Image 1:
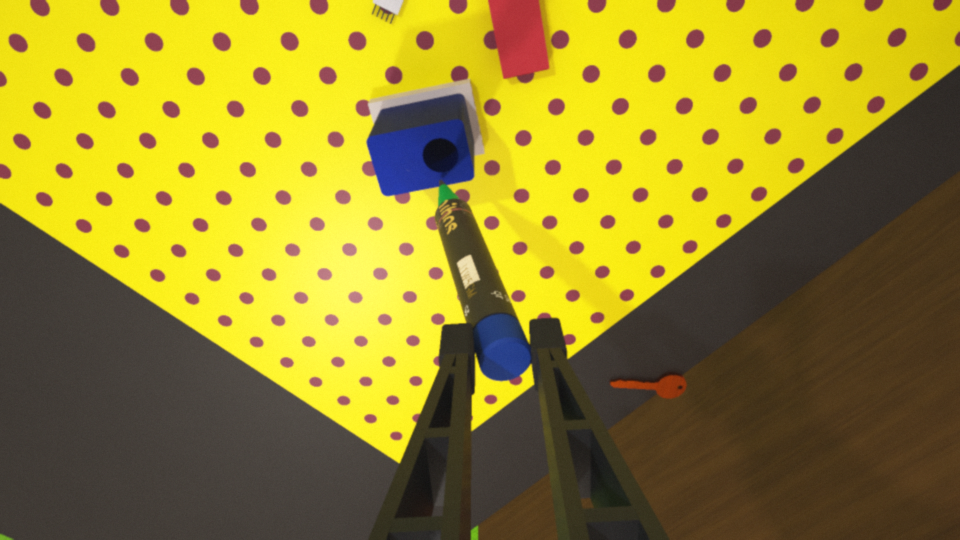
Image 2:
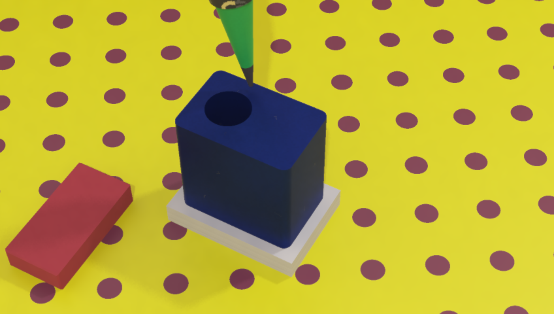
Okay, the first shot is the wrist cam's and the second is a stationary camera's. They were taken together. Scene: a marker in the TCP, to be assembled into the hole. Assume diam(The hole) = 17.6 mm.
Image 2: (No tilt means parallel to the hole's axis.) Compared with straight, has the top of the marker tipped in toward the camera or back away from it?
It has tipped 8 degrees back away from the camera.

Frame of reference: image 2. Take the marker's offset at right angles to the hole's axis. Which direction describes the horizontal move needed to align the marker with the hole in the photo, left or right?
Left

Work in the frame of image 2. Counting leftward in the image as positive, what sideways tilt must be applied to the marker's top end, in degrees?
-7°

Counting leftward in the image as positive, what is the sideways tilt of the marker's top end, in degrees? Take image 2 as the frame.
7°

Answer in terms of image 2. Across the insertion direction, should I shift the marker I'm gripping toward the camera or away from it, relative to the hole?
I should shift it toward the camera.

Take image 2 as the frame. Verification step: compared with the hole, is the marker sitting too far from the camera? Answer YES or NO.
YES

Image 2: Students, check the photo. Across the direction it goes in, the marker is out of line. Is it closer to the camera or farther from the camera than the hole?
Farther
